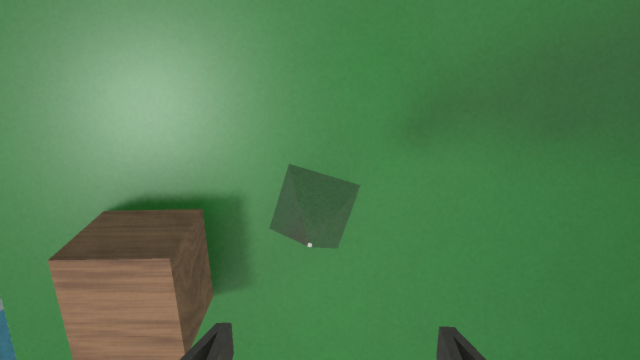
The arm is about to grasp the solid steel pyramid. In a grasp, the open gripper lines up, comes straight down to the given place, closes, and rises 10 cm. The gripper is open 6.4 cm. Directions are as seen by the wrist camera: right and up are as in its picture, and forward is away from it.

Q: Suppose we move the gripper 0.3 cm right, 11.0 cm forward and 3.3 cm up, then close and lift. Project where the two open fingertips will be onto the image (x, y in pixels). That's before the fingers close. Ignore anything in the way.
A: (274, 211) and (392, 212)

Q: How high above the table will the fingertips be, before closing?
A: 3.1 cm

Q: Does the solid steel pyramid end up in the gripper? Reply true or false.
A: false

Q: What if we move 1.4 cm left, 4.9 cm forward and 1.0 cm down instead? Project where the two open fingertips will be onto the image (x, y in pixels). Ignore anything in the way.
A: (219, 324) and (373, 327)

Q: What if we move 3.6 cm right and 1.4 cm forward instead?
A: (345, 324) and (533, 327)
